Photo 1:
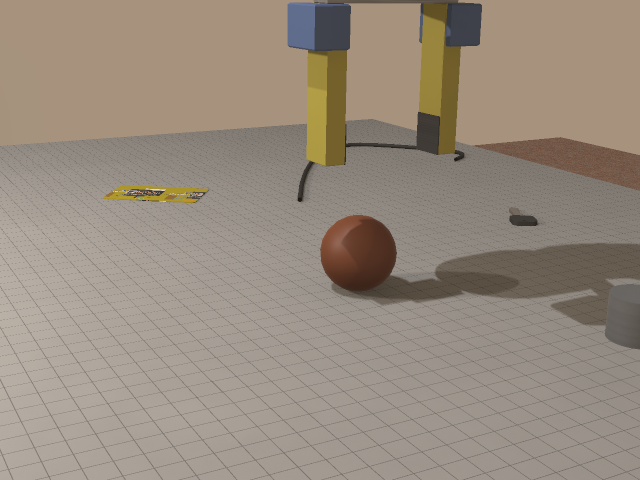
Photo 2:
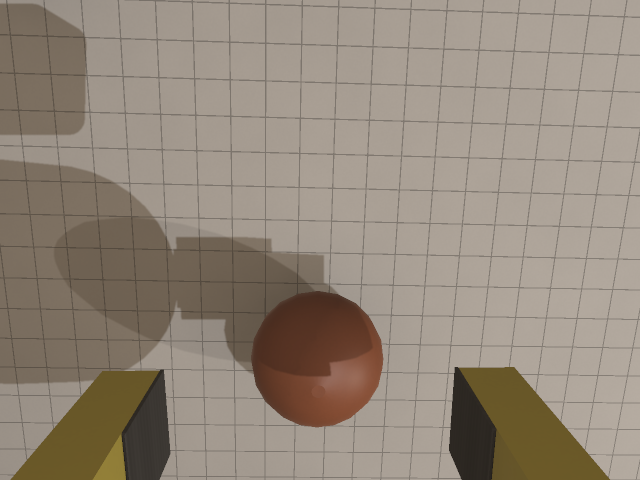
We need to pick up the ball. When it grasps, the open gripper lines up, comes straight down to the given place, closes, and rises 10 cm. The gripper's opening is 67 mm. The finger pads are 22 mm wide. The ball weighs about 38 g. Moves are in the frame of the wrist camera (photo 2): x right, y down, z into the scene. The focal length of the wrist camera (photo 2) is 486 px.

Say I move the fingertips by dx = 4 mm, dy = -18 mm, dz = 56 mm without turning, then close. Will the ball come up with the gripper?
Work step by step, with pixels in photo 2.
Open fingertips: [229, 303] and [419, 302]
Their height above the table: 33 mm
Way in: clear.
The fingers overlap it by 12 mm from their tips.
They meet a corner or a slope.
That's too steep for friction to hold.
Answer: No.

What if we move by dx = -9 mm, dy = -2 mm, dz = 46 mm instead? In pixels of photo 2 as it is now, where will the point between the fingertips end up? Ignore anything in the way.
[285, 355]

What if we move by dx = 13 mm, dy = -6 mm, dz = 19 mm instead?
[357, 365]
